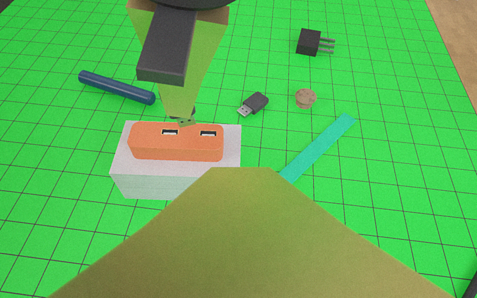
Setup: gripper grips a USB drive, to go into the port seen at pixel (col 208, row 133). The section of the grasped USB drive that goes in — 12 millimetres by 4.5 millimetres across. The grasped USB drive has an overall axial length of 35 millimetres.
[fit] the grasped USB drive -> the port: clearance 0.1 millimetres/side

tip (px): (187, 124)
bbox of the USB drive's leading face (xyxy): [179, 120, 196, 128]
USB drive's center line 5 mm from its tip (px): (185, 119)
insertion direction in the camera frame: [-0.02, 0.57, 0.82]
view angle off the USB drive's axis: 46°
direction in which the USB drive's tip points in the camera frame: [0.17, 0.59, 0.79]
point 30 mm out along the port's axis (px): (205, 105)
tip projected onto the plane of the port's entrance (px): (189, 133)
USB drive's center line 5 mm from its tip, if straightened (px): (187, 119)
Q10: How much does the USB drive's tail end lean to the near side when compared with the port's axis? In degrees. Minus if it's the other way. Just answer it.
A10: -4
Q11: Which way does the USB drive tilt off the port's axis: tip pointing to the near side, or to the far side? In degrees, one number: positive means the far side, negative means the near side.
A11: -4
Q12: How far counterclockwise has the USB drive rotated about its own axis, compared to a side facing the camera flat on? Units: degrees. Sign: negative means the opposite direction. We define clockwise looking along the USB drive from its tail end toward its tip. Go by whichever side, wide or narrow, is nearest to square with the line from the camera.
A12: -15
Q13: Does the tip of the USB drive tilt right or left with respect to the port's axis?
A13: right
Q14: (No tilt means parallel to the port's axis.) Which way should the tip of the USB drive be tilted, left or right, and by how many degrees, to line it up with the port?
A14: Left, 10 degrees
